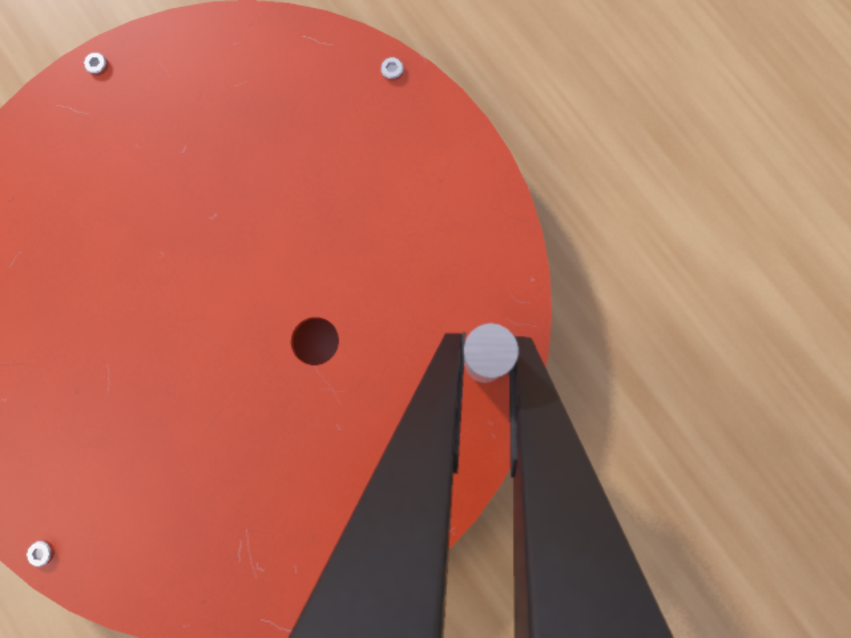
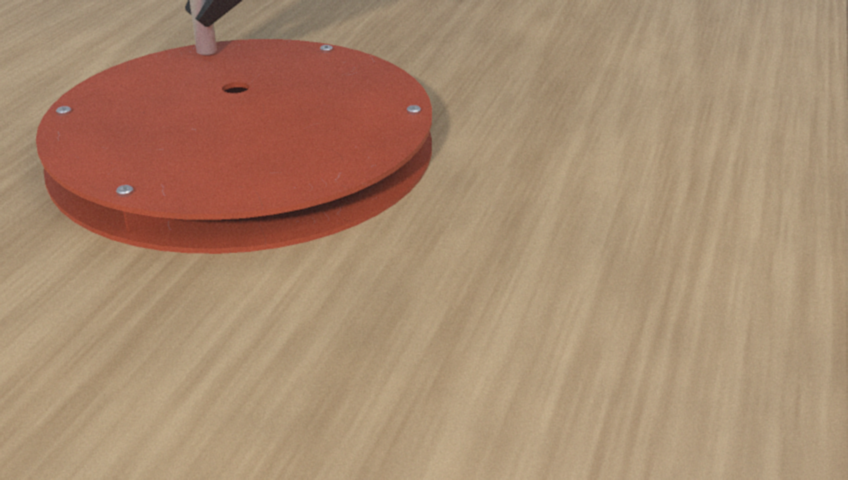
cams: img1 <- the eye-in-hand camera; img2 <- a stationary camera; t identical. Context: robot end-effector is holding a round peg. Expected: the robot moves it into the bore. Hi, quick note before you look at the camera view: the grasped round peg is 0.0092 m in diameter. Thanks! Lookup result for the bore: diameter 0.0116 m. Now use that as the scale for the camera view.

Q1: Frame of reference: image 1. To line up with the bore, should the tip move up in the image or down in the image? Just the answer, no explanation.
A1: Up

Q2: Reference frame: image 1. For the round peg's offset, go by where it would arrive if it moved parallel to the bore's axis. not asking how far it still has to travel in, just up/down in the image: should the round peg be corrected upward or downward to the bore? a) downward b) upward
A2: b
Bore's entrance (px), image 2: [235, 87]
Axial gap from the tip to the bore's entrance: 1.9 mm
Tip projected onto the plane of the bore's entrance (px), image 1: [484, 362]
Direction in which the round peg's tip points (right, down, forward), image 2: [0.00, 0.84, 0.55]
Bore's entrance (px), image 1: [314, 341]
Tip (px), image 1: [484, 362]
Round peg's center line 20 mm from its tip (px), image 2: [201, 8]

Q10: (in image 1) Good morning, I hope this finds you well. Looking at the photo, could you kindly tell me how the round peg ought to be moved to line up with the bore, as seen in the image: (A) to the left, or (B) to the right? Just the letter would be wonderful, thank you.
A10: A
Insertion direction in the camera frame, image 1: [0.05, 0.13, 0.99]
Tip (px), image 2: [206, 50]
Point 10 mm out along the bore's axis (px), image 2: [233, 65]
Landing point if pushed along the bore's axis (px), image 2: [207, 54]

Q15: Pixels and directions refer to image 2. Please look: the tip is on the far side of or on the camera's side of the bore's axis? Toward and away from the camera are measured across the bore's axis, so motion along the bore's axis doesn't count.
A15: Far side

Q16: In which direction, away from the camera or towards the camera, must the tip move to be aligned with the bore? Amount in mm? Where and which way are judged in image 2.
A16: Towards, 39.3 mm

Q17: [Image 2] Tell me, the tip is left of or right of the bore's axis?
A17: Left
